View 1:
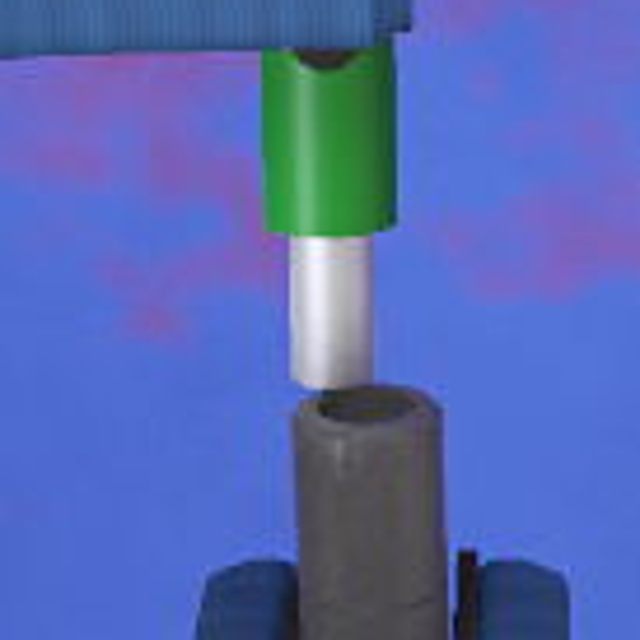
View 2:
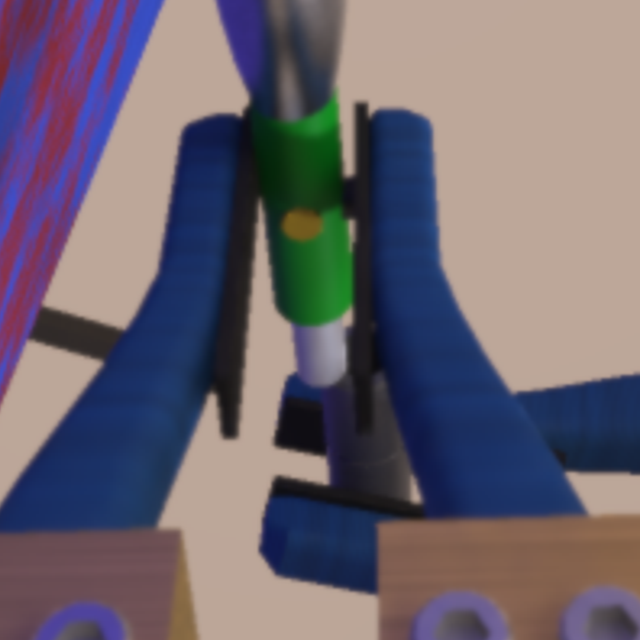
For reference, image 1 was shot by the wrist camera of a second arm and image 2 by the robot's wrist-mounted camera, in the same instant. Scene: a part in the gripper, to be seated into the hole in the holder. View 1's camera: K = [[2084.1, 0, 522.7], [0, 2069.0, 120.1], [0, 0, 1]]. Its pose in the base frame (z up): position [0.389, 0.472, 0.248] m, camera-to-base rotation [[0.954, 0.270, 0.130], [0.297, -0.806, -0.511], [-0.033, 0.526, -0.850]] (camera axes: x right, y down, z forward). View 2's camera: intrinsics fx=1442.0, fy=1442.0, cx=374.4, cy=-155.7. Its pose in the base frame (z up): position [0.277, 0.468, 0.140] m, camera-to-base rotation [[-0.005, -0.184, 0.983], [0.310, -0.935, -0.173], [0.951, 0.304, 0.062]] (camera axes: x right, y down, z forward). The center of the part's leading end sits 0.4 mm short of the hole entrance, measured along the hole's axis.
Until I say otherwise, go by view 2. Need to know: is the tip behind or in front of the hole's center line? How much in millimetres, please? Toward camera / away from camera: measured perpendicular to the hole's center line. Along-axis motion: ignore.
in front, 2 mm

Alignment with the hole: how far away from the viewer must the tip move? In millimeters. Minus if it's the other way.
2

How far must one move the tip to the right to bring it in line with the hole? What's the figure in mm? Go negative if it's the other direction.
4

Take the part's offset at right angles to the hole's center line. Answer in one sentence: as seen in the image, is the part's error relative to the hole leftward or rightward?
Its error is leftward.

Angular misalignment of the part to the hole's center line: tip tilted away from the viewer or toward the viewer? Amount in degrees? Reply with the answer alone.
toward, 1.5°

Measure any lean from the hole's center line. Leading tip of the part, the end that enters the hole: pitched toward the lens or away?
Toward the lens
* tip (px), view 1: (334, 377)
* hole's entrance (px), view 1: (366, 406)
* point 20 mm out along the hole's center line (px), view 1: (350, 40)
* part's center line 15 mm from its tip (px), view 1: (329, 112)
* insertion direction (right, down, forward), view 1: [0.02, 0.98, 0.22]
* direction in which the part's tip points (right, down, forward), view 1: [0.00, 0.98, 0.19]
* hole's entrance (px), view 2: (363, 354)
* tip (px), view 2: (321, 367)
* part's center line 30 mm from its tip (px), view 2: (294, 103)
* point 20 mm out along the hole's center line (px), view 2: (353, 190)
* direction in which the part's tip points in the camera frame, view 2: [0.06, 0.89, 0.46]
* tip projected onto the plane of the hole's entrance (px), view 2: (322, 371)
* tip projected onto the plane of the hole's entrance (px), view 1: (334, 384)

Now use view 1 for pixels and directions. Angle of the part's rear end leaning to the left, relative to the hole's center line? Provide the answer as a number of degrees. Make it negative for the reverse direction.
-1.5

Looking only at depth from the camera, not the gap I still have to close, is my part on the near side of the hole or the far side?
It's on the far side.
